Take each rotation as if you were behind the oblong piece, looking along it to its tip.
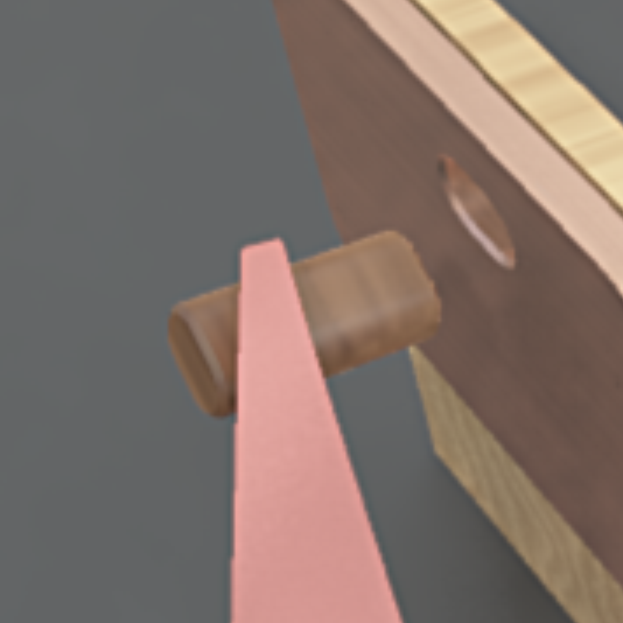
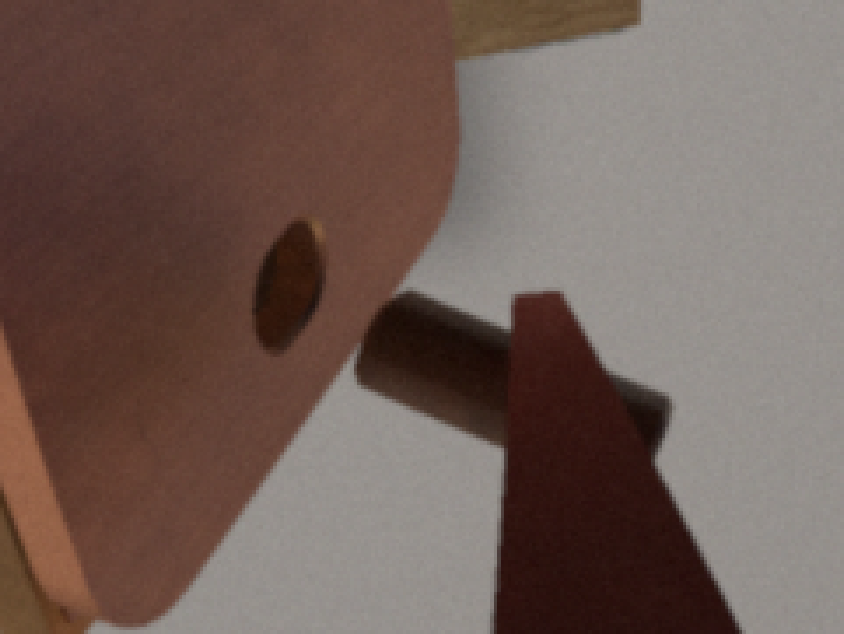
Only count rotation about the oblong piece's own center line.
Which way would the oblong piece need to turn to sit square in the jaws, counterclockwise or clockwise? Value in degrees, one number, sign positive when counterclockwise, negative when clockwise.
24
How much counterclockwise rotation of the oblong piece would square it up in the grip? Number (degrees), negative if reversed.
24
